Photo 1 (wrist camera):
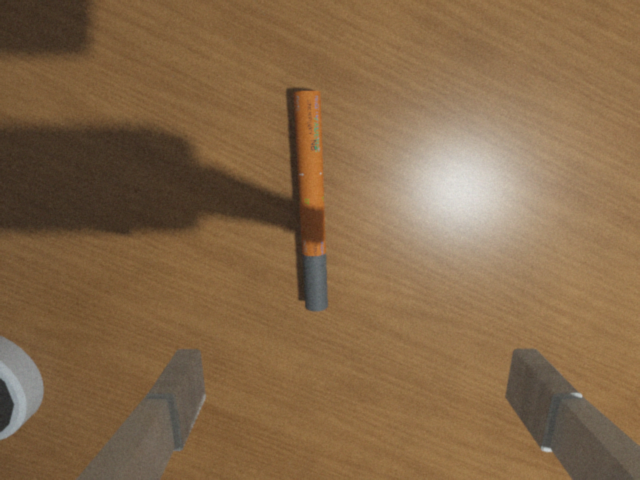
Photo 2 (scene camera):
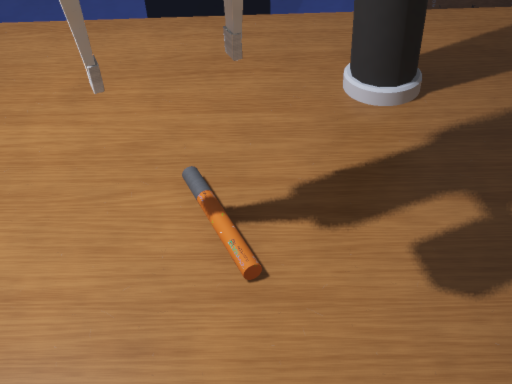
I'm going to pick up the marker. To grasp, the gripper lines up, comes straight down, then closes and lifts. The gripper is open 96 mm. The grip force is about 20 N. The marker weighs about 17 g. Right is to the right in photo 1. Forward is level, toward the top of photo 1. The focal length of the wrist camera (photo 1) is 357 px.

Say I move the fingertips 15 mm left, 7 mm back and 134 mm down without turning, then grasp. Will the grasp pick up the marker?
Yes

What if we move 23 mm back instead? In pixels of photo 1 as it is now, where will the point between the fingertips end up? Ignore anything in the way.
(353, 433)

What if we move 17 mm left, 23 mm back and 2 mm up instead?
(303, 434)

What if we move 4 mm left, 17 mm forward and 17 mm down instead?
(342, 301)

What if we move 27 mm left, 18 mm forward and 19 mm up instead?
(256, 360)

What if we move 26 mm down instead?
(349, 330)

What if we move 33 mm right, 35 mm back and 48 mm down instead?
(414, 371)

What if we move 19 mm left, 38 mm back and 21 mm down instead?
(301, 419)
